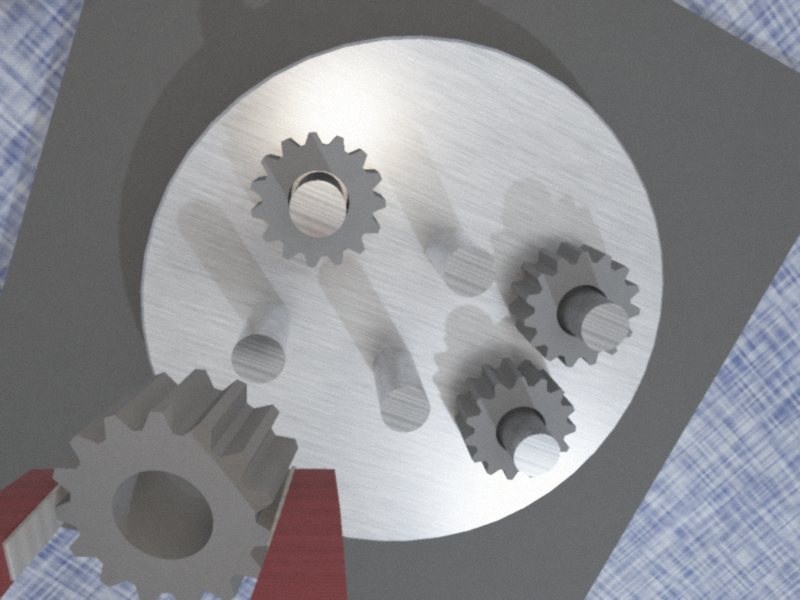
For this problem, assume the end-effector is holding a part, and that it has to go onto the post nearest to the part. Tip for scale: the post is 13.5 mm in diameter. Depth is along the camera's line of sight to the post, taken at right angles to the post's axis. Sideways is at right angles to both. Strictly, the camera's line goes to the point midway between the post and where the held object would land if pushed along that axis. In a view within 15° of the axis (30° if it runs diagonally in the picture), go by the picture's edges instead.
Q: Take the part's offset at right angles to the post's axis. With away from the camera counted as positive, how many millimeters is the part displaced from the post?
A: 2.2 mm

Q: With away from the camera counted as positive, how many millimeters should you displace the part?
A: -2.2 mm

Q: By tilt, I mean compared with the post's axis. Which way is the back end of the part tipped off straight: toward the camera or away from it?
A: The back end is tipped away from the camera.

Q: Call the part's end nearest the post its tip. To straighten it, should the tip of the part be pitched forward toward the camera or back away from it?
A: The tip should be pitched back away from the camera.

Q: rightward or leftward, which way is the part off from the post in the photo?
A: leftward

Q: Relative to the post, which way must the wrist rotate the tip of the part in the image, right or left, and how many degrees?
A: Left, 11 degrees

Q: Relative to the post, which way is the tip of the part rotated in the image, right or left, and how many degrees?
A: Right, 11 degrees
